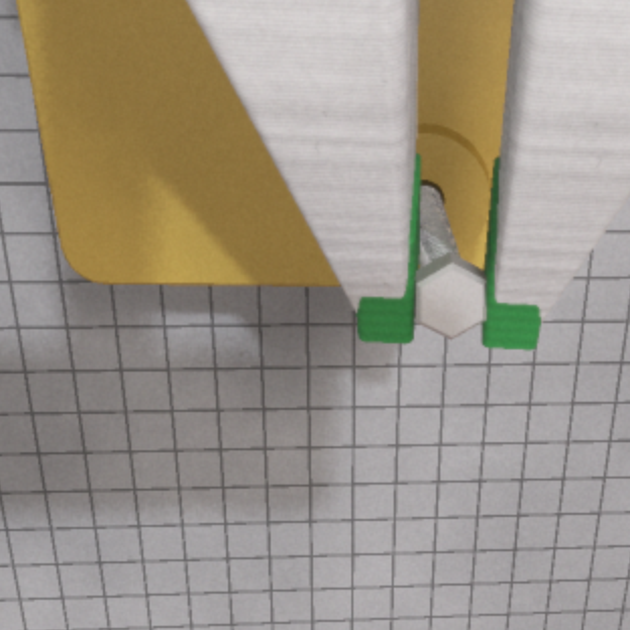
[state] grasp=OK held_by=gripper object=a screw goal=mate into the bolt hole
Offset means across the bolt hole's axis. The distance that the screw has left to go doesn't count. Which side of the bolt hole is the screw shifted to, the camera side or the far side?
The camera side, 0.8 mm.
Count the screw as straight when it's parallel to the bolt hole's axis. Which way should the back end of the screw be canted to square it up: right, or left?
It should be canted left.
